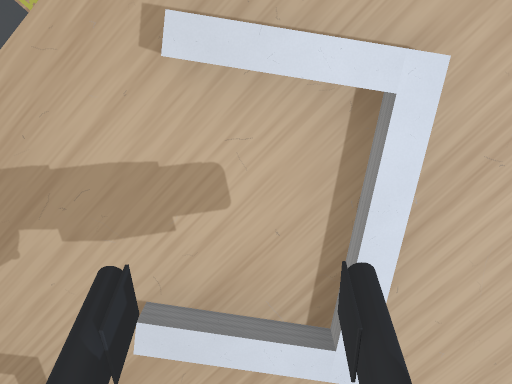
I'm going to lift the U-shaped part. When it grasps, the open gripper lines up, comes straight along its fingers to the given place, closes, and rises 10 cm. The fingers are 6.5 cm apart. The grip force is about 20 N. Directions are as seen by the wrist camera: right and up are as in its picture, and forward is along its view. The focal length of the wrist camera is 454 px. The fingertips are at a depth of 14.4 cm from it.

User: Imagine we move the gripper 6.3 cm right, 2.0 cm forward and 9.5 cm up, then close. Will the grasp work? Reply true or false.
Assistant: false

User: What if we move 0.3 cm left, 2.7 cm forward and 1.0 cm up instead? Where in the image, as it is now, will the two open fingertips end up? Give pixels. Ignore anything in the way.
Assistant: [146, 248] and [319, 245]

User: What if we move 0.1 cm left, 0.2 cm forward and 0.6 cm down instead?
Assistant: [133, 305] and [336, 303]

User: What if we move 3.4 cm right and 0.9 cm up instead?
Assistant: [242, 261] and [448, 258]

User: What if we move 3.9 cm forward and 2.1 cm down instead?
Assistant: [160, 320] and [321, 318]

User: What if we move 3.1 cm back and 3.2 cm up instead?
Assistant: [101, 186] and [362, 181]

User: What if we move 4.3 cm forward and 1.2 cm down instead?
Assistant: [162, 296] and [320, 294]

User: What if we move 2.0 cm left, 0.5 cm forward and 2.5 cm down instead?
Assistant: [78, 362] and [276, 361]
